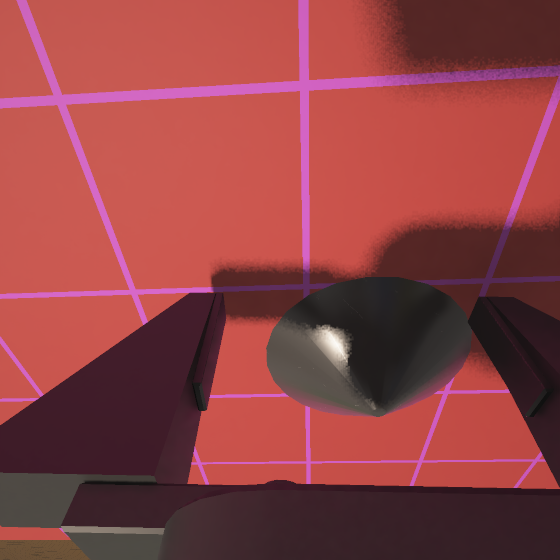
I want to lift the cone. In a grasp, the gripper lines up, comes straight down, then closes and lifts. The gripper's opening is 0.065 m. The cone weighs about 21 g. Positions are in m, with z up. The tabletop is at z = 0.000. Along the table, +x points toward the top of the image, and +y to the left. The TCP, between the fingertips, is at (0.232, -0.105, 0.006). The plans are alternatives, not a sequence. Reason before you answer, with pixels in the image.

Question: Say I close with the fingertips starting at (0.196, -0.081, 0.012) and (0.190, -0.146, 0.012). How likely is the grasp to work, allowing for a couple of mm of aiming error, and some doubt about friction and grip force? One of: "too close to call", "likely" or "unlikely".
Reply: Open fingertips: (260, 405) and (461, 420)
Their height above the table: 0.012 m
Way in: clear.
The fingers overlap it by 0.004 m from their tips.
They meet a corner or a slope.
That's too steep for friction to hold.
Answer: unlikely

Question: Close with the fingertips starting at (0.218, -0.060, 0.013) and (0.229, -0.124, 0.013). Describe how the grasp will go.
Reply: Open fingertips: (179, 358) and (424, 333)
Their height above the table: 0.013 m
Way in: clear.
Between the pads: nothing. They close 0.003 m short of it.
Answer: The fingers miss it, and close on air.
